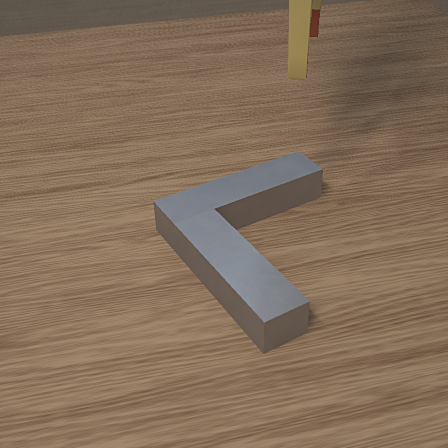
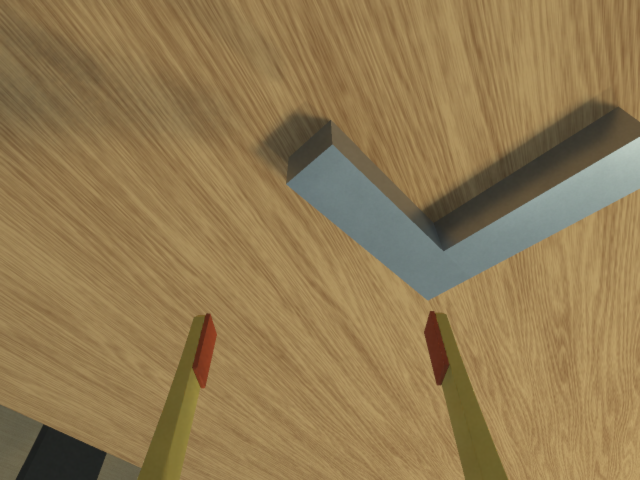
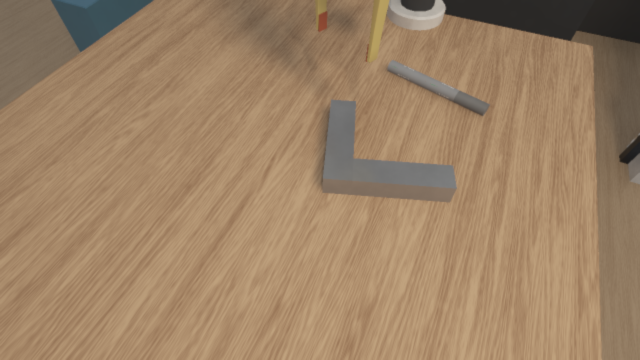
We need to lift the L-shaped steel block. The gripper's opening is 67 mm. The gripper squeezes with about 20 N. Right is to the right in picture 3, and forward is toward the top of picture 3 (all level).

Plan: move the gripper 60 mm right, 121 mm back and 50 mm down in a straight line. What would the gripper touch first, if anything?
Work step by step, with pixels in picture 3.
Path of the gripper's tip: (345, 44) to (412, 169)
Height above the table: 105 mm to 55 mm
Nothing is in the way.
Answer: Nothing
